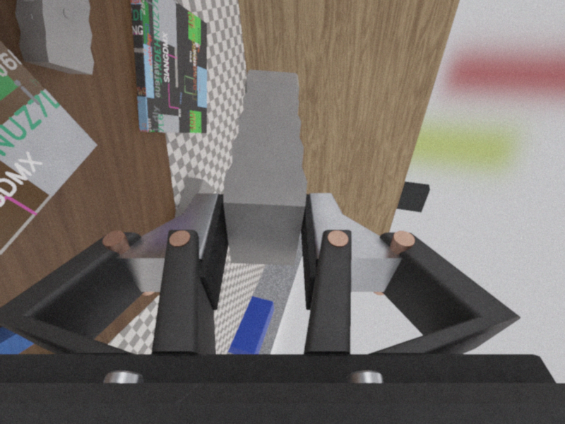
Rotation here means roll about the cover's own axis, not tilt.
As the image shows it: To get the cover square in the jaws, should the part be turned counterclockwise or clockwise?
Counterclockwise
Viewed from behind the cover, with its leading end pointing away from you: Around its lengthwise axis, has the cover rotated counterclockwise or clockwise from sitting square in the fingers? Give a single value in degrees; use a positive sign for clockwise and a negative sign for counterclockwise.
4.0
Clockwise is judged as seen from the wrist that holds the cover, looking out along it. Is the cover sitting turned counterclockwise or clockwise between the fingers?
Clockwise
